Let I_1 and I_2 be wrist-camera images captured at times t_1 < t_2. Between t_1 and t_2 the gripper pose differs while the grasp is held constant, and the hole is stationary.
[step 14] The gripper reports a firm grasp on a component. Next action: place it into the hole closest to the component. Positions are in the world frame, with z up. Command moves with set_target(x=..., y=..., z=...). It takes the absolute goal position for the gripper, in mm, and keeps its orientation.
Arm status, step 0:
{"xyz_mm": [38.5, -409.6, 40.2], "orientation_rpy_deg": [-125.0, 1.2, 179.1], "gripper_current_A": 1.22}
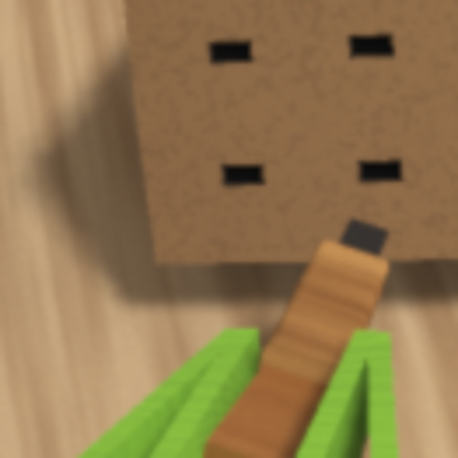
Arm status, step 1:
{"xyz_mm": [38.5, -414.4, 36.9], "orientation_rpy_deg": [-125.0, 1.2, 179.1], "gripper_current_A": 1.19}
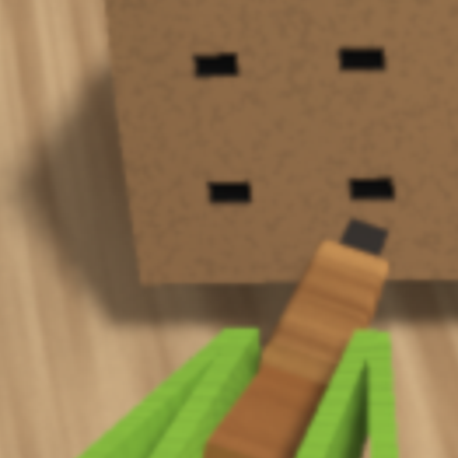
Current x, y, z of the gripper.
[38.5, -414.4, 36.9]
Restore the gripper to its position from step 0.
set_target(x=38.5, y=-409.6, z=40.2)
